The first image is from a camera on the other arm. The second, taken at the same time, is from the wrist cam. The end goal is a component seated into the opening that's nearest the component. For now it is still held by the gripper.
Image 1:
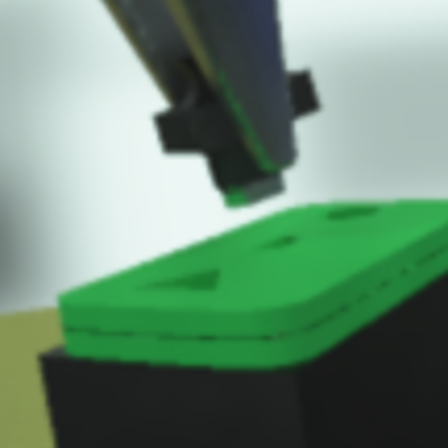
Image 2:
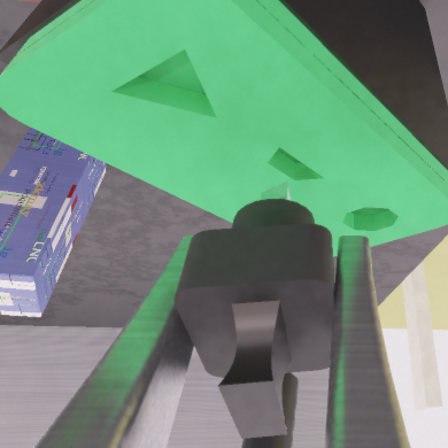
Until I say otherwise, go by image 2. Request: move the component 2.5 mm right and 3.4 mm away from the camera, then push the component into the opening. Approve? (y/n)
No. Swing the component's tail end 11 degrees away from the camera, pivoting on its tip. Roll it 33 degrees counterclockwise, as seen from its tail end. Then make that move, and push it straight in.
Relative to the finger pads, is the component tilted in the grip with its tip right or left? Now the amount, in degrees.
left, 4 degrees
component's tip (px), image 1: (262,199)
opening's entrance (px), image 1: (278,243)
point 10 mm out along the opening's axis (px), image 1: (273,202)
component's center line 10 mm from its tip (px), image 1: (250,159)
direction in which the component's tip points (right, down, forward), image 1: [0.26, 0.95, 0.15]
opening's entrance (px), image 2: (292,167)
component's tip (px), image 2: (277,205)
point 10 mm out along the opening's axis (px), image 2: (288,205)
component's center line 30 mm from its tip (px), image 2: (261,357)
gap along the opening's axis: 11.6 mm
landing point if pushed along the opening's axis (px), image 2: (282,160)
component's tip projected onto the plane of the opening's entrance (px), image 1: (268,247)
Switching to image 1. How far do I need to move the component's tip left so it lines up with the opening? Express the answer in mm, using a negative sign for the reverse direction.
-2.6
